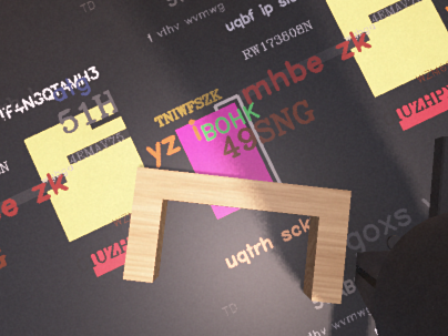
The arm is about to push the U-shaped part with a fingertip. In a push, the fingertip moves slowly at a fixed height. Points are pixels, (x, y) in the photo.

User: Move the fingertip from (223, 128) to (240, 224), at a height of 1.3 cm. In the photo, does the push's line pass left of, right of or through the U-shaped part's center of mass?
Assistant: Through it

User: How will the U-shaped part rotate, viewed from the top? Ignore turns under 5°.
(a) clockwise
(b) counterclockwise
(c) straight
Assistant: c
